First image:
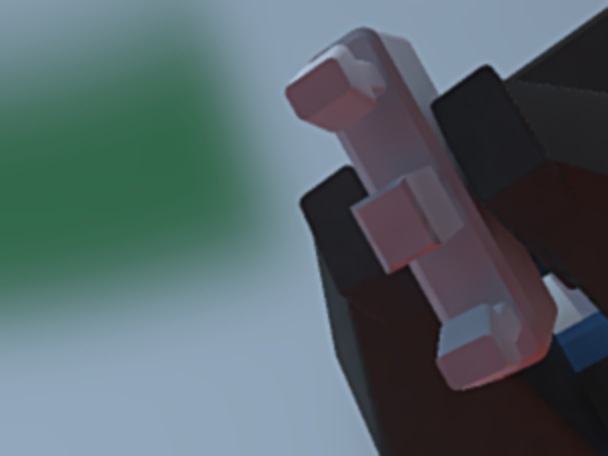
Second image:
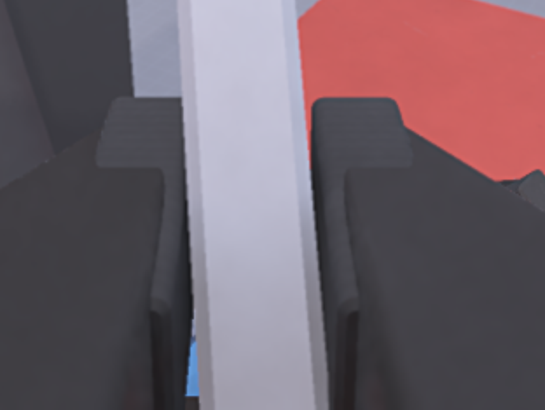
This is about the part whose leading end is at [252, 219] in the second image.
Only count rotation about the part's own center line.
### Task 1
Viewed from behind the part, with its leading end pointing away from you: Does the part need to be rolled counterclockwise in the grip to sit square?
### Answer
No

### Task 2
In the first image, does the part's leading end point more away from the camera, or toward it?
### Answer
Toward

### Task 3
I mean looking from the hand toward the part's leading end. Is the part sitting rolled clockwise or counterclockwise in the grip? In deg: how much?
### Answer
4° counterclockwise

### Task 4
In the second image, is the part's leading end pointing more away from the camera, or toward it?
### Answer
Away

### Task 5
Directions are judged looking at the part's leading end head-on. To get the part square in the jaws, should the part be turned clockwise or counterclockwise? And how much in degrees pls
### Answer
4° counterclockwise

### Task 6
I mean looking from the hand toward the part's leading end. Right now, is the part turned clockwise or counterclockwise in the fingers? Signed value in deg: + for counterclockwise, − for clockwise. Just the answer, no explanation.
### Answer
+4
